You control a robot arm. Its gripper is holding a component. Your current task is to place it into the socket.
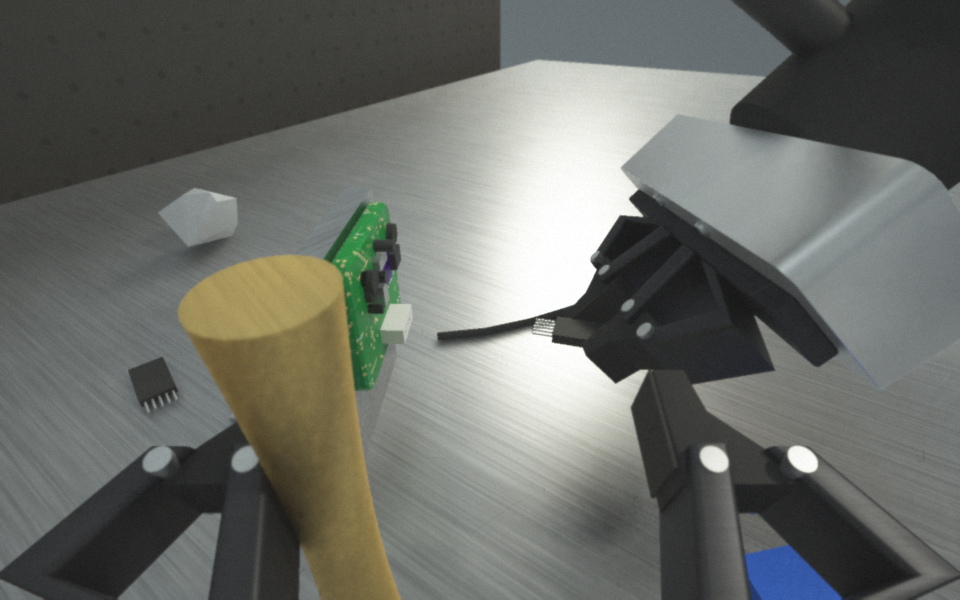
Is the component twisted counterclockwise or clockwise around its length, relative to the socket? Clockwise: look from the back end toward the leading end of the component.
clockwise
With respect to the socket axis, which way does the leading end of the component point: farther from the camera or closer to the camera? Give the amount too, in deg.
farther, 9°
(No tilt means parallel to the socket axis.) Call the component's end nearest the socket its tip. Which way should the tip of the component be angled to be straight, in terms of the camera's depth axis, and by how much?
Toward the camera, 9°
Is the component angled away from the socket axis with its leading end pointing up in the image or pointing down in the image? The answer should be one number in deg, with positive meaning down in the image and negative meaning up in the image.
-8
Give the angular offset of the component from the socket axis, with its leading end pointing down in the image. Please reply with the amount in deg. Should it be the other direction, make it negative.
-8
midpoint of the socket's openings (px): (408, 323)
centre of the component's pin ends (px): (534, 326)
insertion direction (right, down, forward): [-1.00, -0.02, 0.06]
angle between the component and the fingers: 50°
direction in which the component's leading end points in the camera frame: [-0.97, -0.14, 0.22]
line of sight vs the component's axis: 84°
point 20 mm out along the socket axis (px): (463, 324)
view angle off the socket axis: 78°
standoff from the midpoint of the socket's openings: 45.3 mm
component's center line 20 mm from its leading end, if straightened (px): (591, 327)
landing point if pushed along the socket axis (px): (407, 323)
